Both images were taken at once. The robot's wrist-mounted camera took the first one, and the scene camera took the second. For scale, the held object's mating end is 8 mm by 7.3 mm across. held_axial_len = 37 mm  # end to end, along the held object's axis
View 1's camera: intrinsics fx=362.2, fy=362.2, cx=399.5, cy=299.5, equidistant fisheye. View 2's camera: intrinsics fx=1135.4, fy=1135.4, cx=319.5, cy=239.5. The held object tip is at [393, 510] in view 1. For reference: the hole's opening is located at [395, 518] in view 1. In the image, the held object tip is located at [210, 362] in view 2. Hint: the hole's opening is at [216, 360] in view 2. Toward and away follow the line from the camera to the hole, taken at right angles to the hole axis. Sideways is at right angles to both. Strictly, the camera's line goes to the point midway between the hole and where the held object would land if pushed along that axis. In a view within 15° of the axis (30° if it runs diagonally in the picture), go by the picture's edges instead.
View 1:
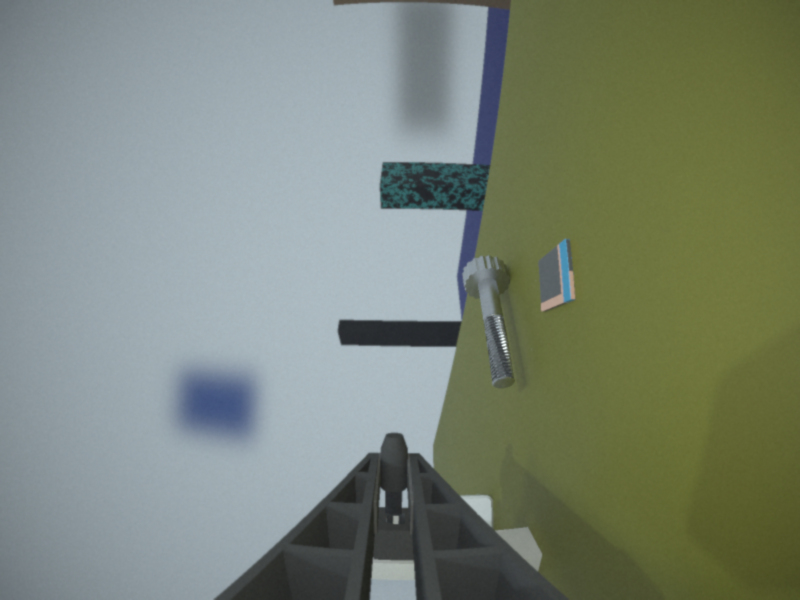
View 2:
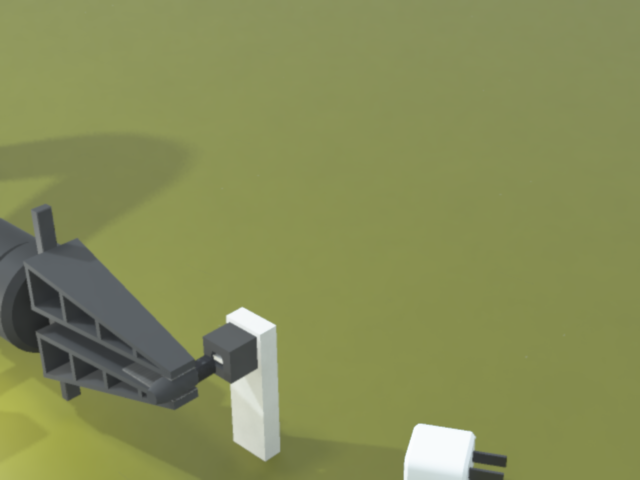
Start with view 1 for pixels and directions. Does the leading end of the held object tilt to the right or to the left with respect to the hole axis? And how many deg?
0 deg
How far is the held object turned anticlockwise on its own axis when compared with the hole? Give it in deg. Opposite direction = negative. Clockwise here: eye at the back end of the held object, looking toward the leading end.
2
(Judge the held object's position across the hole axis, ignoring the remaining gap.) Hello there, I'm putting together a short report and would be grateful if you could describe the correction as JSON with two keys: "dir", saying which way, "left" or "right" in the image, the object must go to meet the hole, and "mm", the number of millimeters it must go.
{"dir": "right", "mm": 1}
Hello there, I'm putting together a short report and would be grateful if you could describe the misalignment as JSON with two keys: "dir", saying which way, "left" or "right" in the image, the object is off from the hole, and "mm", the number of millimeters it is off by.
{"dir": "left", "mm": 1}
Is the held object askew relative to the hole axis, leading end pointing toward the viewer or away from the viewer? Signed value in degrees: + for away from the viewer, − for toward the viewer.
-2
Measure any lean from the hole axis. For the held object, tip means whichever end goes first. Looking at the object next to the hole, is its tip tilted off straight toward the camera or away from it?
Its tip is tilted off toward the camera.
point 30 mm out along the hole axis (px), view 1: [396, 460]
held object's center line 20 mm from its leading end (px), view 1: [393, 471]
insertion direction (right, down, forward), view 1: [-0.01, 1.00, 0.00]
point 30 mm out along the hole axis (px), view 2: [168, 387]
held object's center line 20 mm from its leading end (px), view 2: [179, 381]
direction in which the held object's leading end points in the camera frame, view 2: [0.67, -0.37, 0.64]
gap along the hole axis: 0.004 m
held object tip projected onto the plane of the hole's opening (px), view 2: [217, 358]
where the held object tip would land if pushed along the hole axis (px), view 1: [393, 518]
